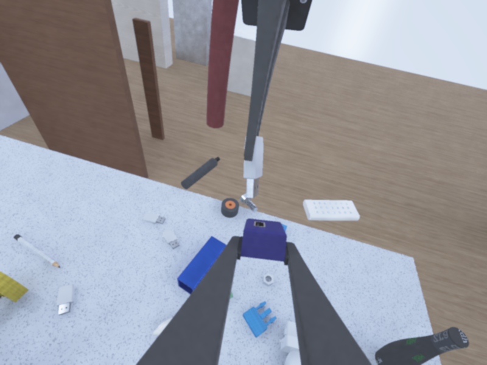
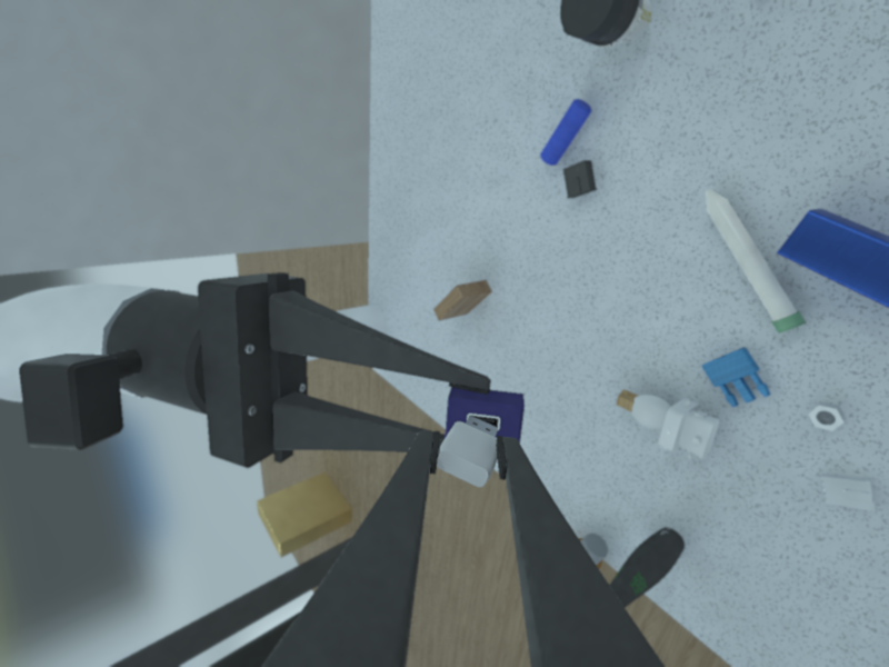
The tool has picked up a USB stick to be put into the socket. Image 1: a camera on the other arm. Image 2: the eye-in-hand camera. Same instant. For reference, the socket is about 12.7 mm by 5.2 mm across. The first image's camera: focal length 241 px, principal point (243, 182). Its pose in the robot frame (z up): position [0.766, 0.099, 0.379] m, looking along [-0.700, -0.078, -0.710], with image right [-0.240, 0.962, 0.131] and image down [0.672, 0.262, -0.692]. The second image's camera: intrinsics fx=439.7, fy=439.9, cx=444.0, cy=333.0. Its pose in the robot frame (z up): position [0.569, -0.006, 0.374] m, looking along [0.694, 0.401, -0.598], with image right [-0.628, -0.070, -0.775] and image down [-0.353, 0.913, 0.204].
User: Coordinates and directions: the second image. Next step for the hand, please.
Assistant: Tilt the USB stick's tail end 7° right and 3° farther from the camera, pivoting on its tip. Turn it 15° counterclockwise, as seen from its tail end. Move the USB stick 6.2 mm farther from the camera. Then slide it straight in.

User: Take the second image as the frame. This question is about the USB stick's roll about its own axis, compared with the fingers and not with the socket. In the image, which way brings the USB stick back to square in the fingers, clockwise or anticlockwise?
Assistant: anticlockwise

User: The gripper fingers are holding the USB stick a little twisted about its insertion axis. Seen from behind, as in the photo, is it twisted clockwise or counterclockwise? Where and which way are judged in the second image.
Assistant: Clockwise
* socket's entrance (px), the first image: (259, 224)
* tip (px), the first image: (252, 196)
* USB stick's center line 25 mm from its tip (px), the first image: (253, 155)
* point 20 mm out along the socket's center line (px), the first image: (262, 192)
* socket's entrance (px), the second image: (483, 422)
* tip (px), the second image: (482, 426)
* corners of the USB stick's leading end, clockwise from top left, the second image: (469, 415), (498, 427), (494, 437), (466, 425)
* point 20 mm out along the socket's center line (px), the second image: (480, 444)
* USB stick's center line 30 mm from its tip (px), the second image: (466, 459)
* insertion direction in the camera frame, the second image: [0.14, -0.24, 0.96]
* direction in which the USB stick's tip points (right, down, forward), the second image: [0.25, -0.16, 0.95]
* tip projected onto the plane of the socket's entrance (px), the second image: (484, 409)
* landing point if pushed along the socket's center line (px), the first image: (249, 223)
